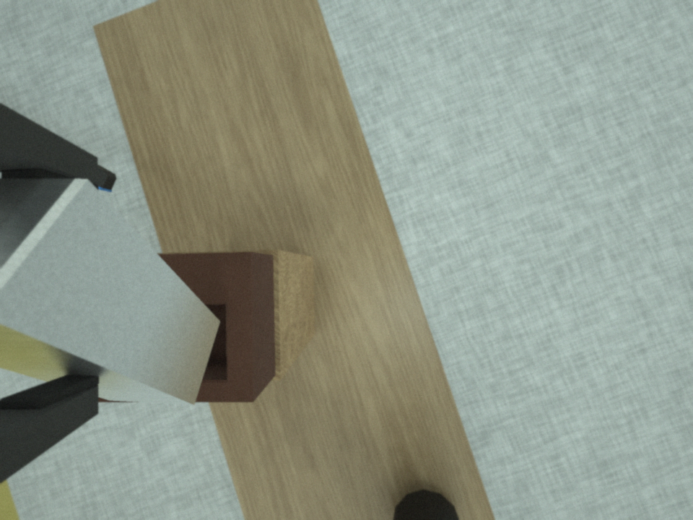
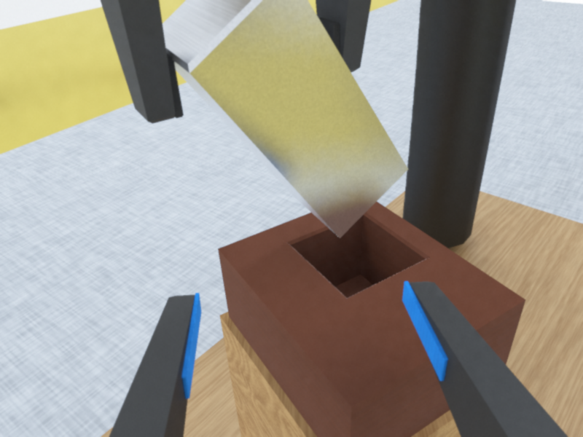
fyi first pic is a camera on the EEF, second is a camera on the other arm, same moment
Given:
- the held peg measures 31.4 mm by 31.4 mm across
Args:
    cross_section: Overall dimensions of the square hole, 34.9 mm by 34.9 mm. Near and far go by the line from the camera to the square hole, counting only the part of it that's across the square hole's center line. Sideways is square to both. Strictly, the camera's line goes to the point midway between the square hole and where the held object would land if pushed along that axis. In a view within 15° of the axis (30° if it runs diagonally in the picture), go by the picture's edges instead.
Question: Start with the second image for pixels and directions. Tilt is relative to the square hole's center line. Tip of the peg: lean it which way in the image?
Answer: Left

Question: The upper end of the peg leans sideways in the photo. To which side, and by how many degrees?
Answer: Left, 26°

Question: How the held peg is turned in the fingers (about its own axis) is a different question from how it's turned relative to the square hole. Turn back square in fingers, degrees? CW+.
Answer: -3°

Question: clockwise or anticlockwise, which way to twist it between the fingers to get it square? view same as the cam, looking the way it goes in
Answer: anticlockwise

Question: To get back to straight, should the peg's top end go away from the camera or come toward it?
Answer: Away

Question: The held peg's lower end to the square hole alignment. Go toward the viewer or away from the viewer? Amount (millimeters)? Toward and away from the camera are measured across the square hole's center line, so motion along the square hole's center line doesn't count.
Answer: toward, 5.6 mm

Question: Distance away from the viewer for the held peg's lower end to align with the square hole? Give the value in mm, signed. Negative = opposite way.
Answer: -5.6

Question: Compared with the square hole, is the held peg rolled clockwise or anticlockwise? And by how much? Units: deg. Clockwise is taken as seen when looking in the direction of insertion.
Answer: clockwise, 3°

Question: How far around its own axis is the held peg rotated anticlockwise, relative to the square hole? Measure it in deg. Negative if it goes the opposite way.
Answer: -3

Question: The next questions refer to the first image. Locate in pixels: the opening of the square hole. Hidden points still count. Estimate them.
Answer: (188, 342)

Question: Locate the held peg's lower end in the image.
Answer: (170, 359)

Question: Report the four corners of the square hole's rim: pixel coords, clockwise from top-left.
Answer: (152, 305), (224, 304), (225, 380), (152, 380)

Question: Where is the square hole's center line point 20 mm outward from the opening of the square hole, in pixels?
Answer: (160, 354)

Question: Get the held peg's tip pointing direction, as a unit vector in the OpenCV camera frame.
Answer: [0.05, 0.57, 0.82]

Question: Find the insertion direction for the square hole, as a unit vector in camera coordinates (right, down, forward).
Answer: [0.06, 0.02, 1.00]

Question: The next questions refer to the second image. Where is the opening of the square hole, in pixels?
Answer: (356, 249)

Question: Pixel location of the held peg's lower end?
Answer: (347, 184)

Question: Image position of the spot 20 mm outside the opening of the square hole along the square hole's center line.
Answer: (357, 203)

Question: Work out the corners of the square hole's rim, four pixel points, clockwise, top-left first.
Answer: (290, 242), (363, 212), (426, 256), (347, 295)

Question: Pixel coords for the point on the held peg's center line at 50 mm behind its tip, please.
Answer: (269, 83)

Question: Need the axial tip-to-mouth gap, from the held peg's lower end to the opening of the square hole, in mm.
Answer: 24.0 mm

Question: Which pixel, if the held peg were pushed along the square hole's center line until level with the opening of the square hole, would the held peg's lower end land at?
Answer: (346, 240)

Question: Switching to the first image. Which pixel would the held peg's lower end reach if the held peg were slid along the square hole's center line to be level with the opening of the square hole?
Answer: (202, 344)

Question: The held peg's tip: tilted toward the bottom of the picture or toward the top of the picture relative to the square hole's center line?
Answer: down

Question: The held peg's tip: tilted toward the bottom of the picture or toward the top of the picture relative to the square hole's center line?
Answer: down
